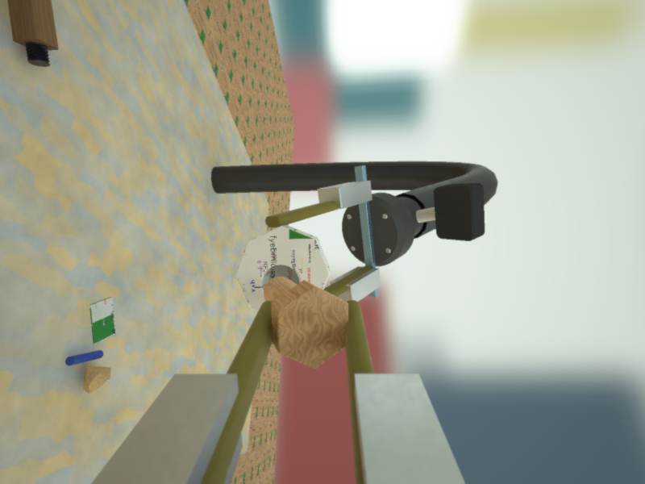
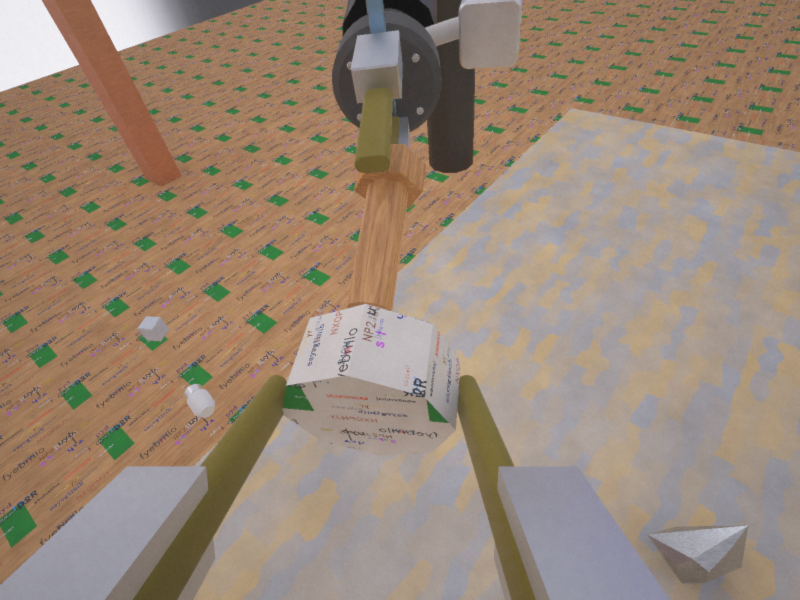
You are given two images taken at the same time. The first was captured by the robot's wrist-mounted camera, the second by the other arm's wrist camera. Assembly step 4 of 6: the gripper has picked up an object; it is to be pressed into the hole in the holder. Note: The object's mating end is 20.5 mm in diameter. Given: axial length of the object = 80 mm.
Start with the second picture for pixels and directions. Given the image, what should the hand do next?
Swing the object's back end 4.6° right and 18.5° to the far side, pivoting on its tip. Shift the object 2.3 mm right and 2.1 mm to the far side. Then guide it straight in.
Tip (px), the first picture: (279, 292)
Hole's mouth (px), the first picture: (280, 283)
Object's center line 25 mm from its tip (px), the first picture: (287, 300)
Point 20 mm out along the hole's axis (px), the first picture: (275, 289)
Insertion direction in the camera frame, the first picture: [0.03, -0.07, 1.00]
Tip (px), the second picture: (369, 310)
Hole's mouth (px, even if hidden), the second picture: (364, 354)
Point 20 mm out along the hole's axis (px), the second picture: (372, 317)
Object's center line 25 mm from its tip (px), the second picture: (377, 260)
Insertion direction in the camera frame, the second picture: [-0.15, 0.76, -0.63]
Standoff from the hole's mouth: 21.7 mm
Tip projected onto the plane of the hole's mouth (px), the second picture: (359, 351)
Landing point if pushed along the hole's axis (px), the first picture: (284, 285)
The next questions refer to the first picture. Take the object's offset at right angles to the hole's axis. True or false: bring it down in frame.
False
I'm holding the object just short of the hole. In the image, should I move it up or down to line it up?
up
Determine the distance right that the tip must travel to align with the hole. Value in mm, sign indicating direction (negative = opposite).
-2.7
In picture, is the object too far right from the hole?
Yes
